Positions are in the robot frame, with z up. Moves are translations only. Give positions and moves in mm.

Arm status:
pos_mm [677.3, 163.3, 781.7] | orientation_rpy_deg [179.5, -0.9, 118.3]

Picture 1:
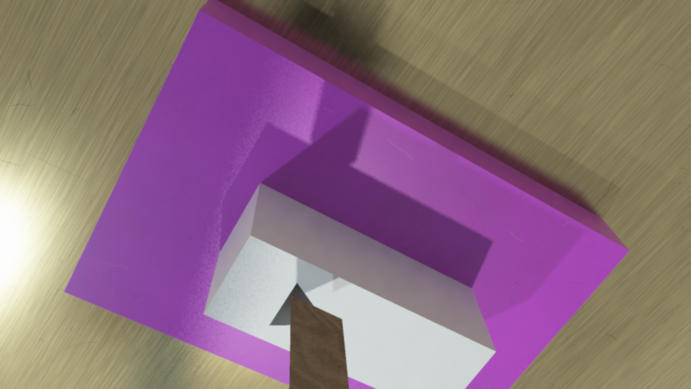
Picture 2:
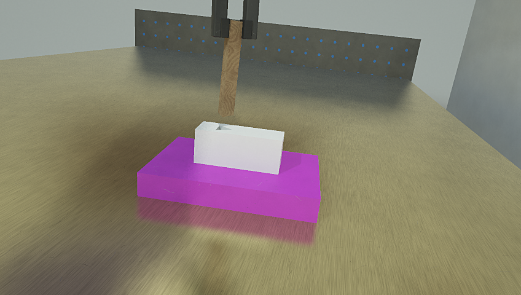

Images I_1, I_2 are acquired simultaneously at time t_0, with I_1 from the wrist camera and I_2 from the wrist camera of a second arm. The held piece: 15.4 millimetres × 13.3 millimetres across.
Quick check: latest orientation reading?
[179.5, -0.9, 118.3]
